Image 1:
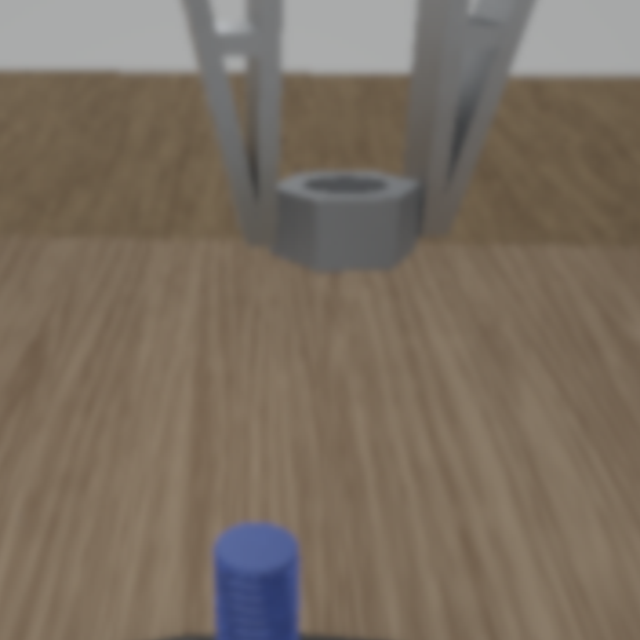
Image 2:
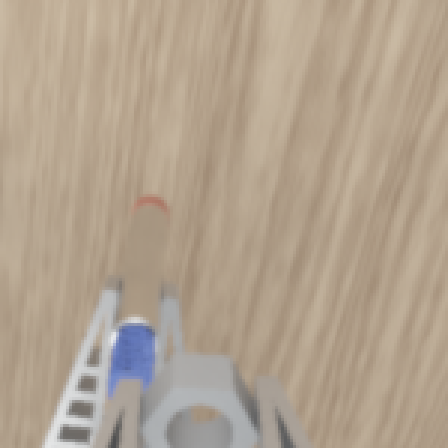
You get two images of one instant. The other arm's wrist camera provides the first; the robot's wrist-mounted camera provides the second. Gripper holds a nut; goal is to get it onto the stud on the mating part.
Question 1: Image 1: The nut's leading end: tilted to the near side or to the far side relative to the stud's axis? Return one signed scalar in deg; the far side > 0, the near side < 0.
0

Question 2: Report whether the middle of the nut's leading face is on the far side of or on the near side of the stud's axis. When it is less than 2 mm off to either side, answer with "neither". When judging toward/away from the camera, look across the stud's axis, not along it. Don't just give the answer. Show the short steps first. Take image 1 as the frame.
Image 1: leading end at (343, 252), stud at (256, 545)
Image 2: leading end at (198, 395), stud at (129, 392)
Let g be the gap along the axis, d the offset away from image 1's camera, and s the offset to the right in image 1
s ≈ 9.7 mm
In image 1 it looks 35.5 mm out along the axis: 0.81 g + 0.58 d - 0.04 s = 35.5
In image 2 it looks -0.6 mm out along the axis: 0.63 g - 0.78 d + 0.06 s = -0.6
Solving: g = 27.4 mm, d = 23.6 mm
So: Far side

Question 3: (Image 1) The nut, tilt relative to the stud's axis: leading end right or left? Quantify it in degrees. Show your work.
Leading end at (343, 252)
10 mm back along its center line: (346, 172)
If it were straight, that would be at (346, 172)
The difference has a component of 0.0 px left
At about 8.36 px/mm, that's 0.0 / 8.36 = 0.0 mm
Its back end leans asin(0.0 / 10) = 0° that way
So: 0 deg
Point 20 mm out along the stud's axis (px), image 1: (255, 383)
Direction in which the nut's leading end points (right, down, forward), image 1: [0.02, 0.92, 0.38]
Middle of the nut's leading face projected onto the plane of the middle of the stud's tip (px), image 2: (196, 302)
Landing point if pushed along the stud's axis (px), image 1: (336, 444)

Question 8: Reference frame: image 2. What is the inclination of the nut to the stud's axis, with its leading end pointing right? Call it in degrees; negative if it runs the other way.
0
